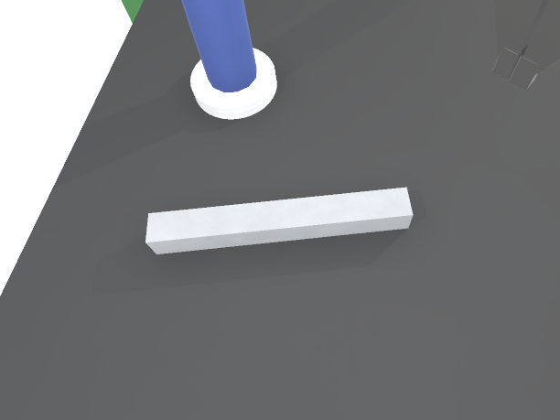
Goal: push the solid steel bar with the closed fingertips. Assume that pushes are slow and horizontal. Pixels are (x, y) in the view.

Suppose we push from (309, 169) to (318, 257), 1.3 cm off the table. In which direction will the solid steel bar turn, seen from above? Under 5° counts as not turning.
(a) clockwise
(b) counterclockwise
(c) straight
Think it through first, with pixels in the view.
In the view, it goes mostly down.
The center of mass is at (281, 220).
The push's line passes right of the center of mass.
Pushing down, right of the center of mass, turns it clockwise.
Answer: a
